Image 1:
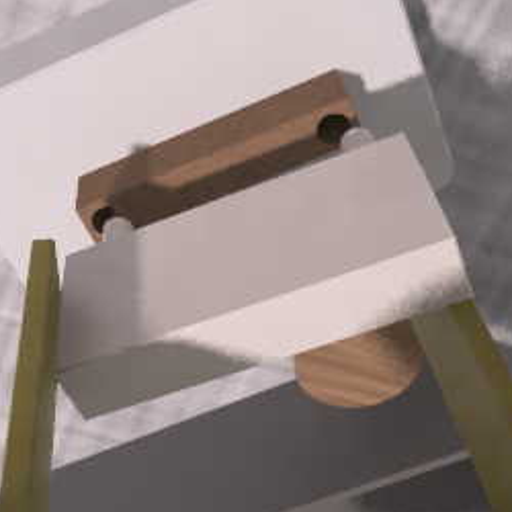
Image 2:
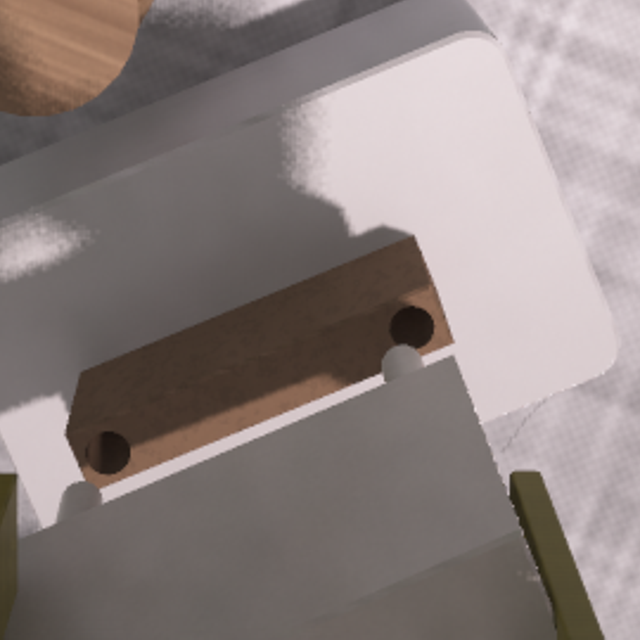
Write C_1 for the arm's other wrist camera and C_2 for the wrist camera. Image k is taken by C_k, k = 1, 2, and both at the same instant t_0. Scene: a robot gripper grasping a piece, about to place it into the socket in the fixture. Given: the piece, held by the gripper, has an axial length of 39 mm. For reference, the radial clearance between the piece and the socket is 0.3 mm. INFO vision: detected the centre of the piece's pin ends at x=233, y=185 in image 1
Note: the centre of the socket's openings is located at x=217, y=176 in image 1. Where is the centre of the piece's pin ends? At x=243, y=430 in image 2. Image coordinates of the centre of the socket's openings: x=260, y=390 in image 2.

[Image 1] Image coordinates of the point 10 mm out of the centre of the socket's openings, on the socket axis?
x=222, y=204
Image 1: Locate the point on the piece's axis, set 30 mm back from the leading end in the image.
x=250, y=297
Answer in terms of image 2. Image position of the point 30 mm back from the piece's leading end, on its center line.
x=247, y=632
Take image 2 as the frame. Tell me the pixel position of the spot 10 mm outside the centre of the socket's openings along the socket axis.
x=261, y=444
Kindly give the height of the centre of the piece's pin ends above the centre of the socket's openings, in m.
0.0057 m
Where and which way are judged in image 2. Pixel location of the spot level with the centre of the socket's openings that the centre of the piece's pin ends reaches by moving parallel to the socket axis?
x=243, y=399
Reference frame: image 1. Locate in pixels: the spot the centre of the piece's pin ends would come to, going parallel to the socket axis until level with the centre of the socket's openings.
x=230, y=169
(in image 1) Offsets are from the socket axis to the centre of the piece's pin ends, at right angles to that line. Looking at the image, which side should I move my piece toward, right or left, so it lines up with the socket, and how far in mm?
Left, 2.4 mm
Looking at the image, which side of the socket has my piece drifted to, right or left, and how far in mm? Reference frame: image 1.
Right, 2.4 mm
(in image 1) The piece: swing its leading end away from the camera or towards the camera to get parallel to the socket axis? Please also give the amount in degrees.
away, 3 degrees
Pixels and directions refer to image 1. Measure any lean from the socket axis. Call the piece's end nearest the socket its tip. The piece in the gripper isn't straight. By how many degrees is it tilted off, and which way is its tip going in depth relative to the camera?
3°, tip toward the camera
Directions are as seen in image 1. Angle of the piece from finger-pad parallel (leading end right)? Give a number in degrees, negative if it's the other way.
2
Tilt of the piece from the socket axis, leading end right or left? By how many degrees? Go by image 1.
right, 2 degrees
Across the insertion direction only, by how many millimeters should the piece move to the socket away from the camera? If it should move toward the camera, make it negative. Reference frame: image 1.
+0.9 mm
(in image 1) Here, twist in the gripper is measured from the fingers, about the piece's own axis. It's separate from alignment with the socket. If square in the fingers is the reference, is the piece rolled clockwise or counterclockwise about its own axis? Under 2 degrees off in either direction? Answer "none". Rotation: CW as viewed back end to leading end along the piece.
counterclockwise
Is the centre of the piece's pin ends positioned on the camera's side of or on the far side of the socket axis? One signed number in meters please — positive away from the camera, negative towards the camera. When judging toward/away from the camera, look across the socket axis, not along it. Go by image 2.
0.0013
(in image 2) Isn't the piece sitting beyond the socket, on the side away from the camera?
Yes
